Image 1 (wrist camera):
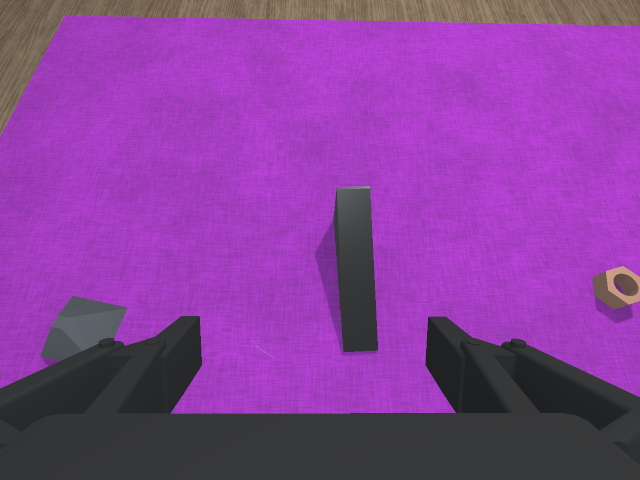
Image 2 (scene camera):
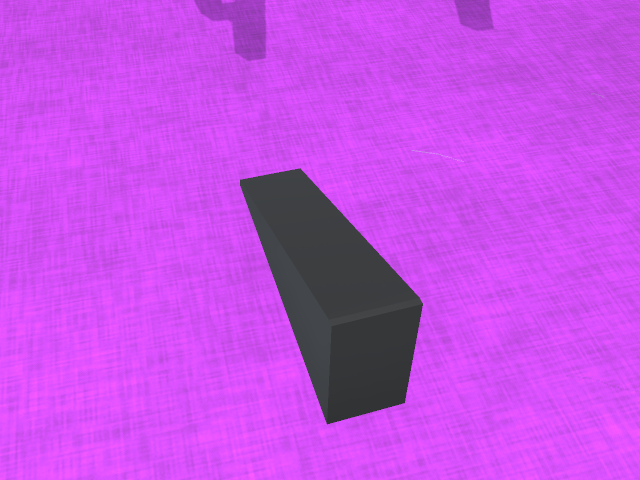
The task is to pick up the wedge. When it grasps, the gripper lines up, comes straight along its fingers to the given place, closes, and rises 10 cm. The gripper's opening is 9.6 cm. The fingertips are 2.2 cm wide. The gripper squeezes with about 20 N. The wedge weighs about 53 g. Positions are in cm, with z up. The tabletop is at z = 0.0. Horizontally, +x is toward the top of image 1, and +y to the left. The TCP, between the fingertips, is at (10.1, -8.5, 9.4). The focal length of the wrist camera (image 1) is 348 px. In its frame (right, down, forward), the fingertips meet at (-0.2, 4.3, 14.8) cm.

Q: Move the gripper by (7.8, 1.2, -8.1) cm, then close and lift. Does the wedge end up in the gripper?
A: No.
